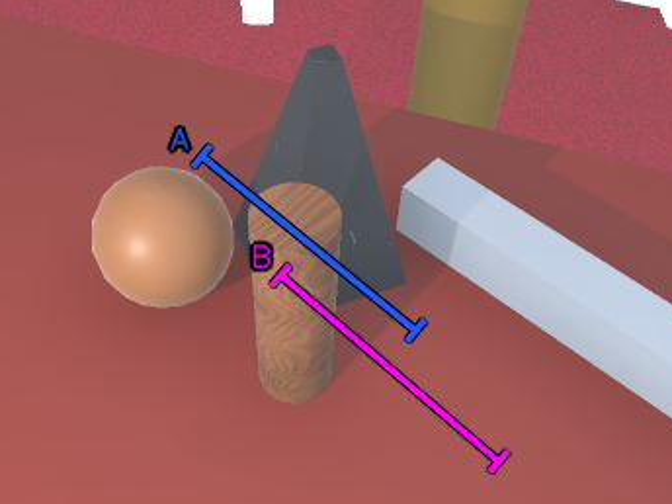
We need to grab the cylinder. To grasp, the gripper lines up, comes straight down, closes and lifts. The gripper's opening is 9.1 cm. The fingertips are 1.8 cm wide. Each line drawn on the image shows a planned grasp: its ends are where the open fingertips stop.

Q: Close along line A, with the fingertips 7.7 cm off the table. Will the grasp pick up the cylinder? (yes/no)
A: yes
